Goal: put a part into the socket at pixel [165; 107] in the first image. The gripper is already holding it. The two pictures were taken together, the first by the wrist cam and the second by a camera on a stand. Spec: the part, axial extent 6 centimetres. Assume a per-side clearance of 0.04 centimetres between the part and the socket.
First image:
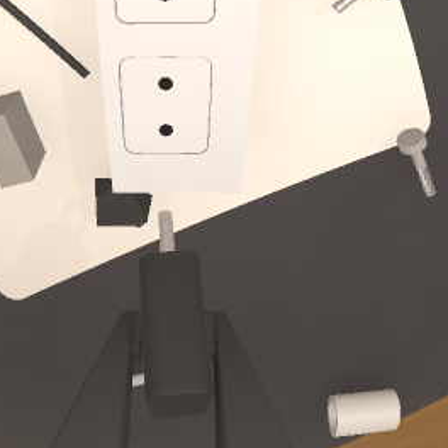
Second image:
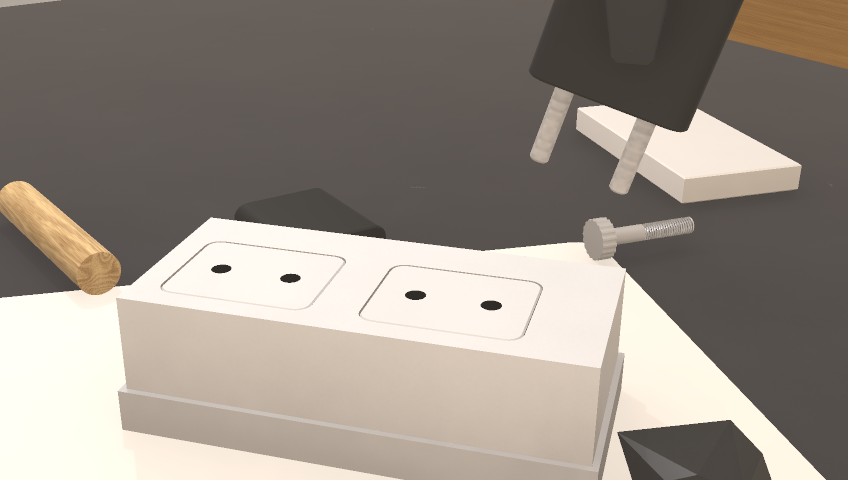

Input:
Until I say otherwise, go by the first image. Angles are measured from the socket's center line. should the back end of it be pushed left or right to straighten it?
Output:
left
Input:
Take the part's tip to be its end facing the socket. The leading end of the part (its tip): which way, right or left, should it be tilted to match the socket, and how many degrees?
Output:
Right, 6°
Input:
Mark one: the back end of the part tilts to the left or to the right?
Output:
right
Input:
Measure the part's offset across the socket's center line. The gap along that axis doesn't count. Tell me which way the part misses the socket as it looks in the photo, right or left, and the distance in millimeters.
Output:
Right, 2.0 millimeters
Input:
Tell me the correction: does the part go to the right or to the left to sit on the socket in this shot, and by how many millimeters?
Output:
To the left, 2.0 millimeters
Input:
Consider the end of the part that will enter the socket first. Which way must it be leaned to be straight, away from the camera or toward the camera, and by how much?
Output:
Away from the camera, 16°
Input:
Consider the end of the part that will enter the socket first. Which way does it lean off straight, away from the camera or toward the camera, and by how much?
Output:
Toward the camera, 16°
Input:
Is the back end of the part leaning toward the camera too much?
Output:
No
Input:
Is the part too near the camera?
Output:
No
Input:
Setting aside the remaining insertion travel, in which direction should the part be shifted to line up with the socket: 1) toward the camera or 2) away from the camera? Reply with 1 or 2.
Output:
1
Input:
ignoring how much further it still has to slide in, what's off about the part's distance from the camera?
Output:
it's too far
